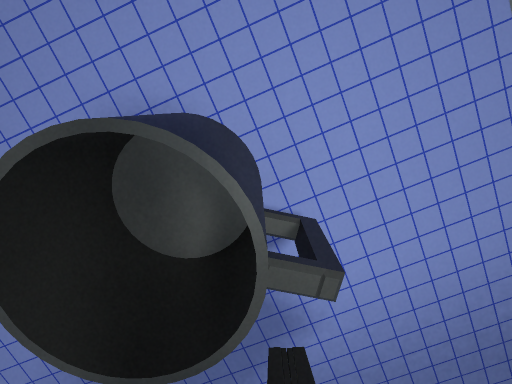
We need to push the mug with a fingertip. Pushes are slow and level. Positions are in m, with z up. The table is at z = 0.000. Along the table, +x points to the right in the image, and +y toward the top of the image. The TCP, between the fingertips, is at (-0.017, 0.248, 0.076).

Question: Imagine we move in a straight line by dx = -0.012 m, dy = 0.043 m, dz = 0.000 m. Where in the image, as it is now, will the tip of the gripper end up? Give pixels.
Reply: (253, 249)

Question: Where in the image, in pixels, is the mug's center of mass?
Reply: (180, 215)

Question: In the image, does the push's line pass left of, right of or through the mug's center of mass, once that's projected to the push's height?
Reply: Right of it

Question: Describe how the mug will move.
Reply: It slides, and turns counterclockwise by about 20° (seen from above).
